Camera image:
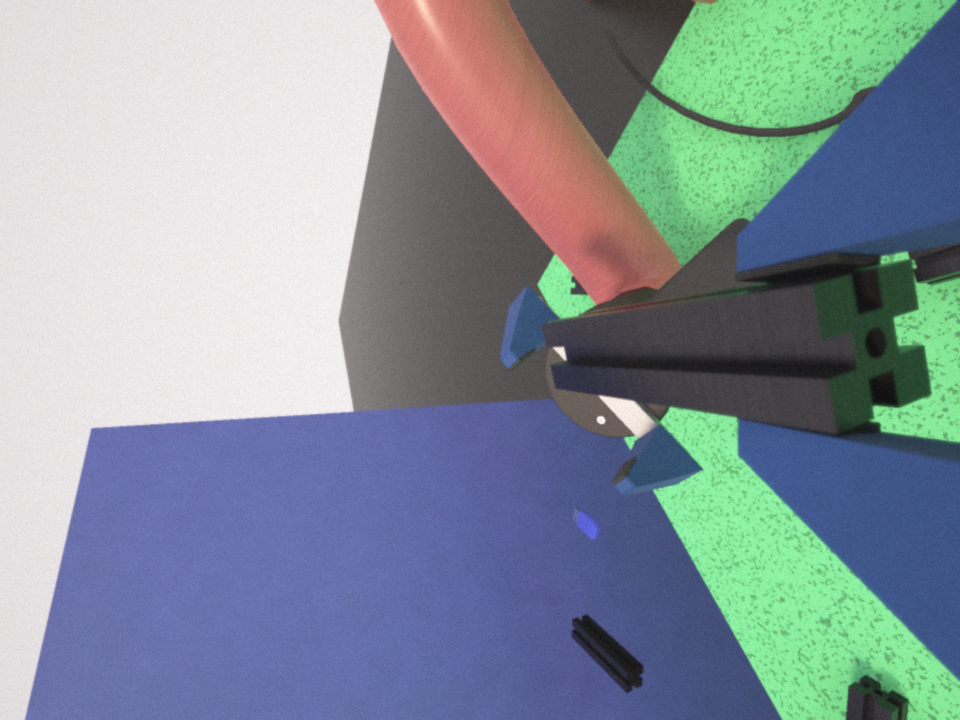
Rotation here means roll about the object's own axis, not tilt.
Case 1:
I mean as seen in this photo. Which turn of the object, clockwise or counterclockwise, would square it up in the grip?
Clockwise
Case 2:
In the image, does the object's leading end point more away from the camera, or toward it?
Away
